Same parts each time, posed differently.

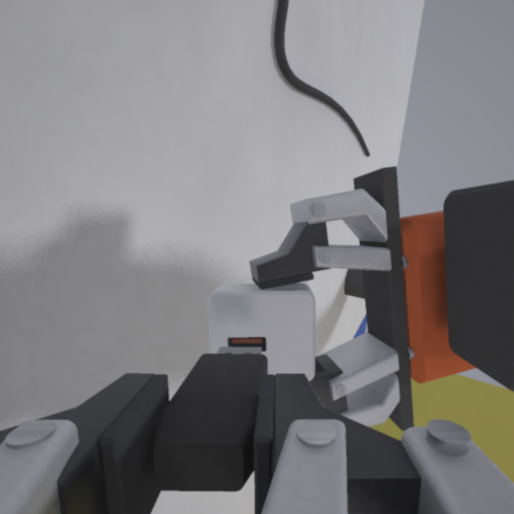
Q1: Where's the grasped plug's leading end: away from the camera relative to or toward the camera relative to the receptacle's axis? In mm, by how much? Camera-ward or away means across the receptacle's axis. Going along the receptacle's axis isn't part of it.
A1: 1 mm toward
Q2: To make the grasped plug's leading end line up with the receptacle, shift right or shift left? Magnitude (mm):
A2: 1 mm right
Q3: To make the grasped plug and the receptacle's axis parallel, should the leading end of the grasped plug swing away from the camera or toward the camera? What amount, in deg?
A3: 0°
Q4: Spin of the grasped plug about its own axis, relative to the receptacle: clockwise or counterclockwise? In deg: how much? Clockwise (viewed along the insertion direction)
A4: 1° clockwise
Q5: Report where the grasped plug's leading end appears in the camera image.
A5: (240, 354)
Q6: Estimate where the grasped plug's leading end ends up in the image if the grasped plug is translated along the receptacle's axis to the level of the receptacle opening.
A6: (245, 340)
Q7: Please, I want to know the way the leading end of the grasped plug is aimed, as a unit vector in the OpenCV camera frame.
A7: [0.00, -0.17, 0.99]

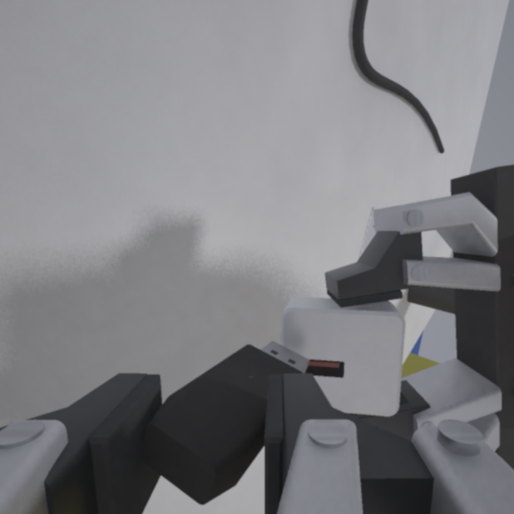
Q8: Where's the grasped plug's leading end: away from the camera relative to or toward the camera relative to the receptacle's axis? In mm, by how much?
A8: 3 mm toward
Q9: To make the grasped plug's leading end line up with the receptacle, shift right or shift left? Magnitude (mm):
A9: 10 mm right
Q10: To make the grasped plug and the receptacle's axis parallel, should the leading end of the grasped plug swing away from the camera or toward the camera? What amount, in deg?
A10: 3° away
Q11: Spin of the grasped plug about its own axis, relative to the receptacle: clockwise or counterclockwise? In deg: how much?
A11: 19° clockwise
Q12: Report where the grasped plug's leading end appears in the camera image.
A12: (288, 356)
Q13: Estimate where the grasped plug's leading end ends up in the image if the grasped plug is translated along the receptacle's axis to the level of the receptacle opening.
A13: (290, 351)
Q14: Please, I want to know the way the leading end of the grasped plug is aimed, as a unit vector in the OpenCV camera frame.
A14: [0.39, -0.17, 0.91]

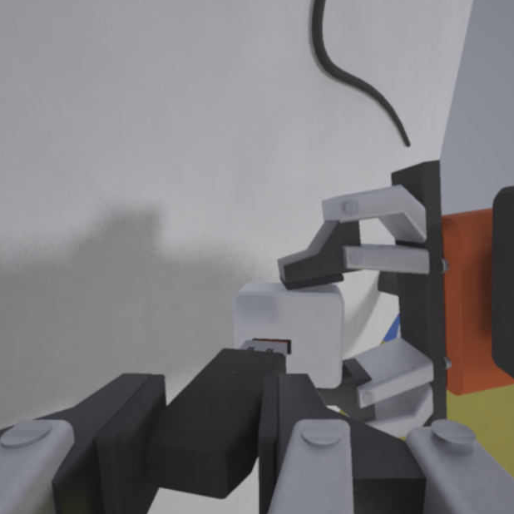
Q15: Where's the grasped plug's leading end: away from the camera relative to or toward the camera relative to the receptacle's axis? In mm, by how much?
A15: 3 mm toward
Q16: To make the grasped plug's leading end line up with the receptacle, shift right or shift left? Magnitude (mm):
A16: 1 mm right
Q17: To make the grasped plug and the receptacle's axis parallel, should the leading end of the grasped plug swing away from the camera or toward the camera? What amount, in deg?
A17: 4° away
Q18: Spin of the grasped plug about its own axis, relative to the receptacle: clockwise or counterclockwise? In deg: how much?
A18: 1° counterclockwise
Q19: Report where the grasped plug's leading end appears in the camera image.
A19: (266, 348)
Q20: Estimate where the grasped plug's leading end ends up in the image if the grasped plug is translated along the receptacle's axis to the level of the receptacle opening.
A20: (270, 336)
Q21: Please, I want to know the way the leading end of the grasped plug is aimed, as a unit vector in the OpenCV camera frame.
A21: [0.21, -0.23, 0.95]

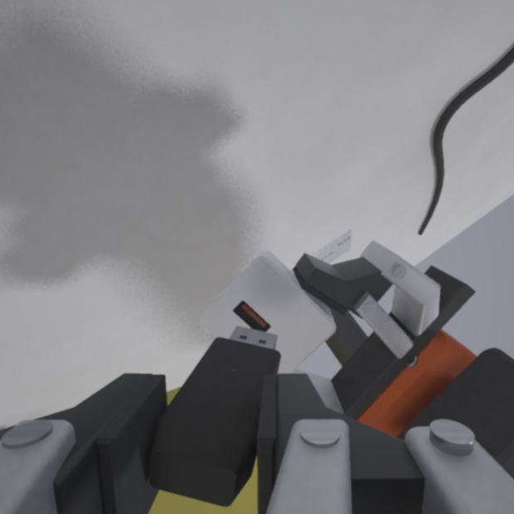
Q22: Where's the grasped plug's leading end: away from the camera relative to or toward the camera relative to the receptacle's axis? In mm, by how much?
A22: 1 mm away
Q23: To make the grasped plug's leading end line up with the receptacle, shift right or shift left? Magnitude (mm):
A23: 3 mm left
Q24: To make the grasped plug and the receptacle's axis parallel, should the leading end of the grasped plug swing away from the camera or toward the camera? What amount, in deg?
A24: 8° away
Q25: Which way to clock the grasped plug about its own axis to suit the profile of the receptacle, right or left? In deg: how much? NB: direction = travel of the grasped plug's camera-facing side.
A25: 33° right
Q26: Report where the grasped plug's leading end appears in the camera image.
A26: (256, 336)
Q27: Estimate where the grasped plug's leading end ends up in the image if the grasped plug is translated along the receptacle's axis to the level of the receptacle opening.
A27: (260, 323)
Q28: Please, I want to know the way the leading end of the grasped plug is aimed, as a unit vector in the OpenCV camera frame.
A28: [0.13, -0.33, 0.93]

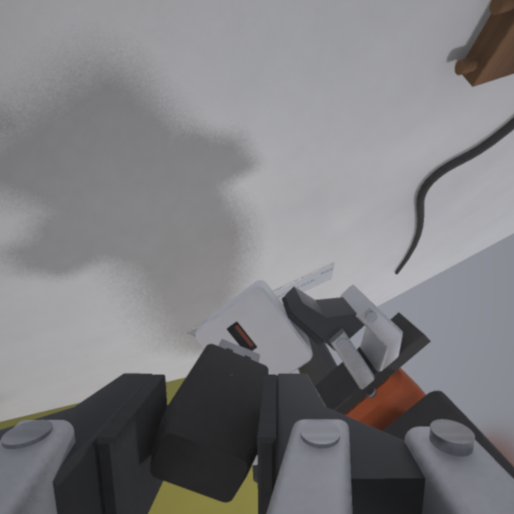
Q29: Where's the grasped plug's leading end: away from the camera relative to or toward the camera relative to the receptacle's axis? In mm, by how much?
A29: 4 mm toward
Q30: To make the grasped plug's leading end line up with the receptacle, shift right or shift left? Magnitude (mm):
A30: 0 mm
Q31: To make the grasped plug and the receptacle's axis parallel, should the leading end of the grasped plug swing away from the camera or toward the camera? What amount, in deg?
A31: 0°
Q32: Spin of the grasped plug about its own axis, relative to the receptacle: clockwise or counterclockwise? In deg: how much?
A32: 30° counterclockwise
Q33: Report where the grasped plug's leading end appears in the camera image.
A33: (238, 353)
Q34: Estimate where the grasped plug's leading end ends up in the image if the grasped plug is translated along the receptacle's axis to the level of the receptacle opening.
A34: (246, 327)
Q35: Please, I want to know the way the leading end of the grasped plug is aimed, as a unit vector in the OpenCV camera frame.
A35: [-0.01, -0.18, 0.98]

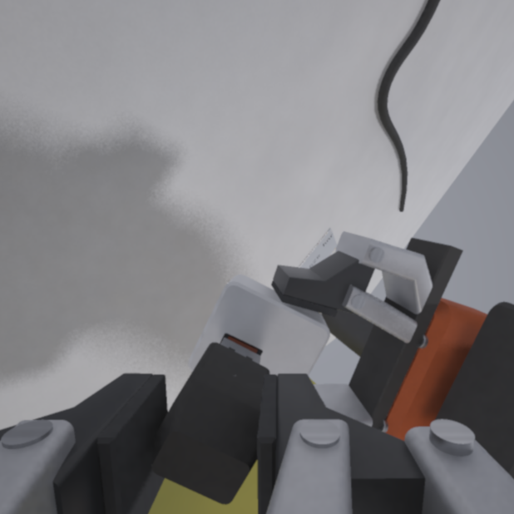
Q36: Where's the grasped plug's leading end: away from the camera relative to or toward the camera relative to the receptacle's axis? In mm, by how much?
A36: 0 mm
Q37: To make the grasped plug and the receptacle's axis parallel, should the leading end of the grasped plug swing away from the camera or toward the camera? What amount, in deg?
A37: 0°
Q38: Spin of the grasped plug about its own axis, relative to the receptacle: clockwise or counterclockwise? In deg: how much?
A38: 2° clockwise
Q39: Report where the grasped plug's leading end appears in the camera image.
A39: (239, 353)
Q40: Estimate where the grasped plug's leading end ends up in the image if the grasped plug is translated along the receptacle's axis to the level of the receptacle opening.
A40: (240, 349)
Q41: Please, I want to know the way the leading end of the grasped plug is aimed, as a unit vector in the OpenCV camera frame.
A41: [-0.01, -0.18, 0.98]

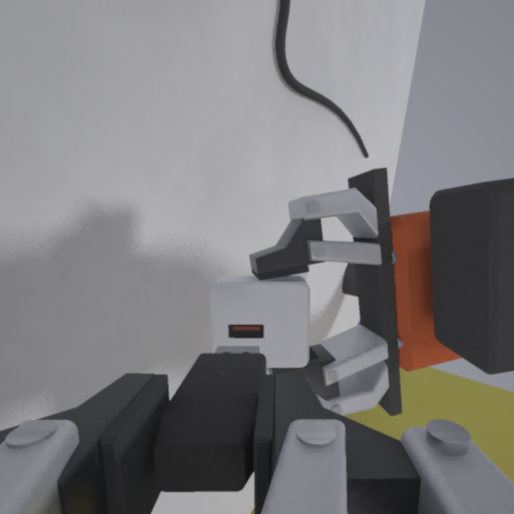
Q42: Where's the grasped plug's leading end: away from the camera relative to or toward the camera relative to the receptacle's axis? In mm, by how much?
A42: 0 mm
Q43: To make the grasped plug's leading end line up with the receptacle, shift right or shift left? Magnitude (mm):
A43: 0 mm
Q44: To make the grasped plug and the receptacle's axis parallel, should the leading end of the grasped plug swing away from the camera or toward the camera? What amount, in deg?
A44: 0°
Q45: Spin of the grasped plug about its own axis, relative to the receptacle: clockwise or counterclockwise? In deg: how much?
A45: 0°
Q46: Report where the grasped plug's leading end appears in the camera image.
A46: (238, 353)
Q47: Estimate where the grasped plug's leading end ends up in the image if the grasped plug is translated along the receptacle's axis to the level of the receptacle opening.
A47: (246, 331)
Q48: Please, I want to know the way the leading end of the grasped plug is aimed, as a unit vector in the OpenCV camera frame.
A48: [-0.01, -0.18, 0.98]
